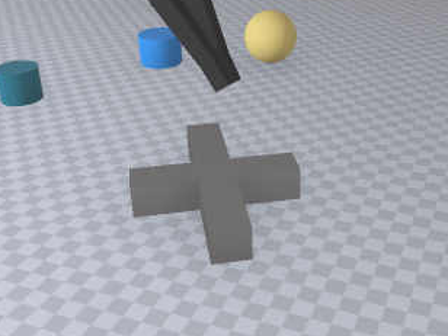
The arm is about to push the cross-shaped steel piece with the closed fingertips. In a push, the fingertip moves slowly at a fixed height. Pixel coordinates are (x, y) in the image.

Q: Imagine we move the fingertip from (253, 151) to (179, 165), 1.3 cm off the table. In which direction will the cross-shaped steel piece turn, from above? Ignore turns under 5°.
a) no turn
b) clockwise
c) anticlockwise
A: c
